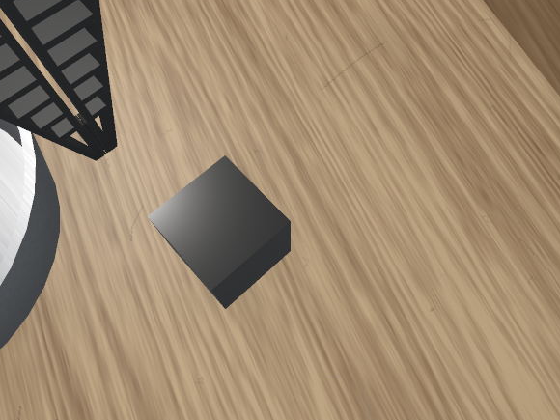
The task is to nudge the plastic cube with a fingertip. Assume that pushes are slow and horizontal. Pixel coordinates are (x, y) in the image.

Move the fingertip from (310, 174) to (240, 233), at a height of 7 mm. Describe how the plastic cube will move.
It slides along with almost no turn.
